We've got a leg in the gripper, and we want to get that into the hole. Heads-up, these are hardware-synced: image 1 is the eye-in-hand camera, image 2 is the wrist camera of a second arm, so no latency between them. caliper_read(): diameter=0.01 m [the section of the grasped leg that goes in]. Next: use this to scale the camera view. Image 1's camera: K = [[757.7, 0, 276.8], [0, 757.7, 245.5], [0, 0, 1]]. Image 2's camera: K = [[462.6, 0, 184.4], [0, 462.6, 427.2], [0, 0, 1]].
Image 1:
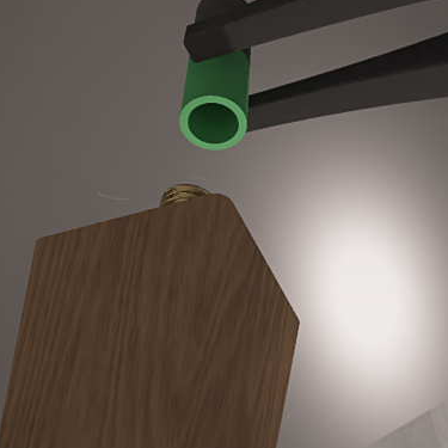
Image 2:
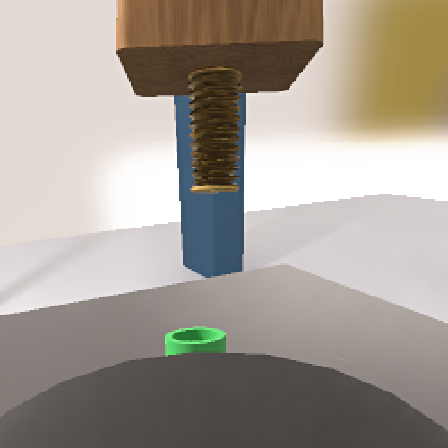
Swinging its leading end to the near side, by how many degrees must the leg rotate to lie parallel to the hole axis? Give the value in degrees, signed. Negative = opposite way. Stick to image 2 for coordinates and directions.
-2.2

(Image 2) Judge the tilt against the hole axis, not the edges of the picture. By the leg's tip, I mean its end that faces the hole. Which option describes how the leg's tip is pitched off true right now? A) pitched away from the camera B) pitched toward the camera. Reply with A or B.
B

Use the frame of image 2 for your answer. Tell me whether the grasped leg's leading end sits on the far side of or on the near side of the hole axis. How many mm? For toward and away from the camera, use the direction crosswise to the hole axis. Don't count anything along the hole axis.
Far side, 0.4 mm

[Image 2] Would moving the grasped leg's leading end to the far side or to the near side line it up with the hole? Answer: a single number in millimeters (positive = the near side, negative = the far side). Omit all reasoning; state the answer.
0.4

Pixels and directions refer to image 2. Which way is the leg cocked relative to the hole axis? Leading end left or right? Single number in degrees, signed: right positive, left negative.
-1.3
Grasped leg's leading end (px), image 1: (189, 203)
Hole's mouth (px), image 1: (213, 123)
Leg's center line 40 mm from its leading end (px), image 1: (151, 402)
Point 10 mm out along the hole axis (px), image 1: (209, 155)
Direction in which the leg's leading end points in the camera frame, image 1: [0.05, -0.72, 0.69]
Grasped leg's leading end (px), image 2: (214, 191)
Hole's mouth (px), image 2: (195, 335)
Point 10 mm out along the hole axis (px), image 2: (193, 289)
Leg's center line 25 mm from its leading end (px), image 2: (214, 32)
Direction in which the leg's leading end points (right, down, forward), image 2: [0.03, 0.91, 0.42]
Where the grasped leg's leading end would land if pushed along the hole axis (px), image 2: (217, 333)
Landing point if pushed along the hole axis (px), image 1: (201, 104)

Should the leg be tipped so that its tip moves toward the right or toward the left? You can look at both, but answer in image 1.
Its tip should move toward the left.

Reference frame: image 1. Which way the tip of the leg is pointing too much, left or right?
It points too much to the right.
